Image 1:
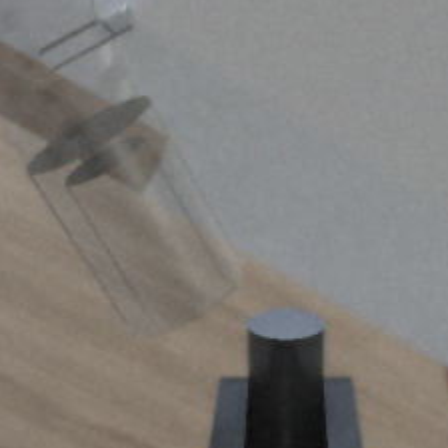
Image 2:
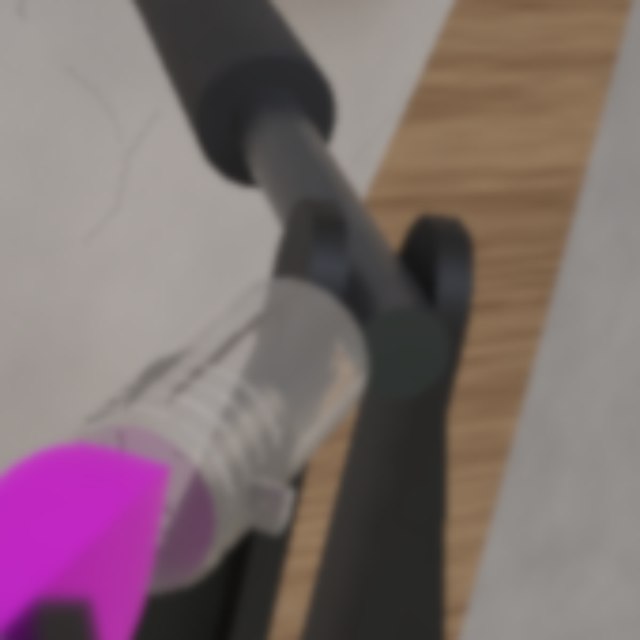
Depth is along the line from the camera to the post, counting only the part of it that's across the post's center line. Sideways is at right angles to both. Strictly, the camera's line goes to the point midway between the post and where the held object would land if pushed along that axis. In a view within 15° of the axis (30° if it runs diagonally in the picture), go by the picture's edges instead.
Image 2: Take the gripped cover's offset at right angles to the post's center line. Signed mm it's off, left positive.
6.8 mm
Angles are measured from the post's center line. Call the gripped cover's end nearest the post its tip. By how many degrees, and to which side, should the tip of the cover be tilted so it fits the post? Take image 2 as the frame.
23° to the left
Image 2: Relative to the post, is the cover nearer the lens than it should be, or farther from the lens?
Nearer
